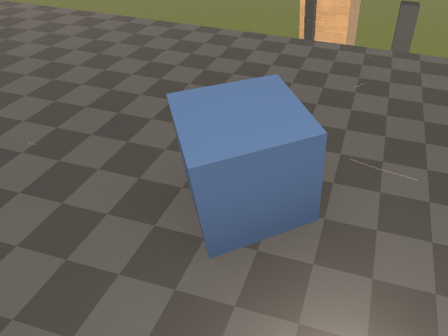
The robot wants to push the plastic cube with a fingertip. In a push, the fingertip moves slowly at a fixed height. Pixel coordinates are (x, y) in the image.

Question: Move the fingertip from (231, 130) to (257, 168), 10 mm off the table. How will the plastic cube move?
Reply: It slides, and turns clockwise by about 10° (seen from above).
